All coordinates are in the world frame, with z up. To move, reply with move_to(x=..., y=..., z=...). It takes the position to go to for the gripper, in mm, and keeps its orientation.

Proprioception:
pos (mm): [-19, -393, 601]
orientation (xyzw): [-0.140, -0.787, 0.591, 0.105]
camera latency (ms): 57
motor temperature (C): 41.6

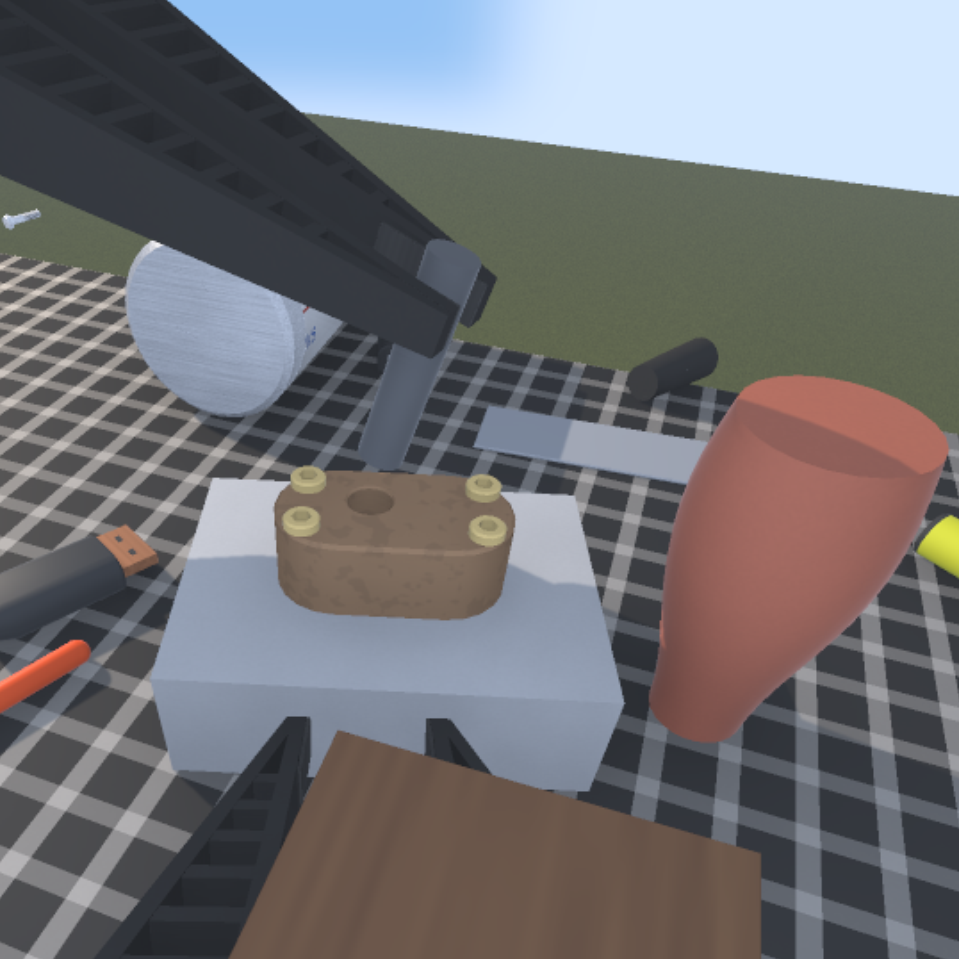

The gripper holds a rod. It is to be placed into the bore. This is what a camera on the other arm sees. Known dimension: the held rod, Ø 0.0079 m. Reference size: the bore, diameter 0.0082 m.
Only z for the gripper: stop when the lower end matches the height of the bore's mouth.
move_to(x=-19, y=-393, z=591)
